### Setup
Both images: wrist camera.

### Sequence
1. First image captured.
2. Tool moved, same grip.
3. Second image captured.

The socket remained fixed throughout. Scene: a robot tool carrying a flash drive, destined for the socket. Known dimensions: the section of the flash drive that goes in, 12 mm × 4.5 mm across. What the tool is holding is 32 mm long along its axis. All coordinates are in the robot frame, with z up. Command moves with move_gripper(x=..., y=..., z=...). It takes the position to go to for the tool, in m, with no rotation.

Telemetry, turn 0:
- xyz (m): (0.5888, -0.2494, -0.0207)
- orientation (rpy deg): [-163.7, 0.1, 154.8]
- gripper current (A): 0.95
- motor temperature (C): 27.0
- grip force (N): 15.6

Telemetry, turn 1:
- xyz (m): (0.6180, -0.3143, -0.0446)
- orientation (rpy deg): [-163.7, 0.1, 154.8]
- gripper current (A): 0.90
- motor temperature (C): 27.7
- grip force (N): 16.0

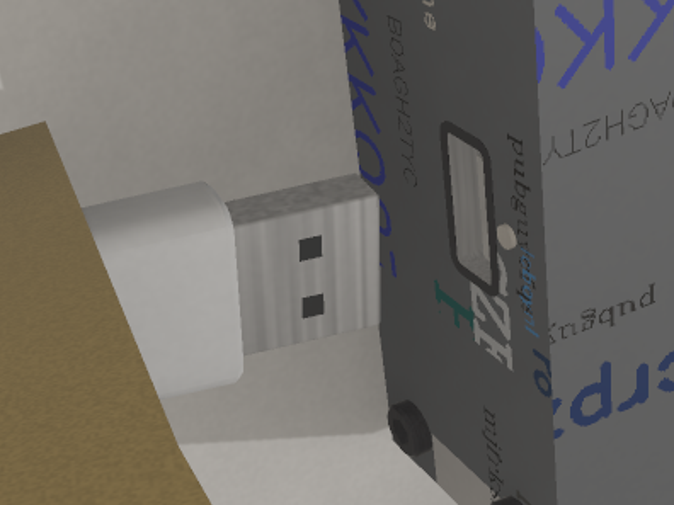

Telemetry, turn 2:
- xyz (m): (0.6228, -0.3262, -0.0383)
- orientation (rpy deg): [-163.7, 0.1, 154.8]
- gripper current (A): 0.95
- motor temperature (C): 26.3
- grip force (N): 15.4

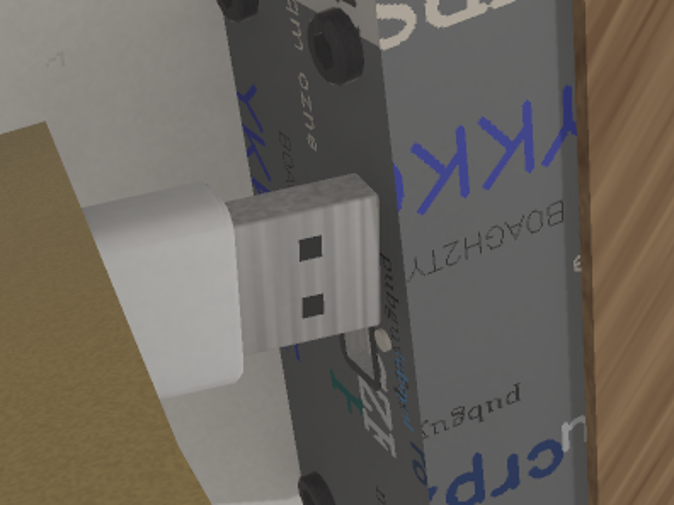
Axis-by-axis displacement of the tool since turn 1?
(0.0048, -0.0119, 0.0063)
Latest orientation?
[-163.7, 0.1, 154.8]
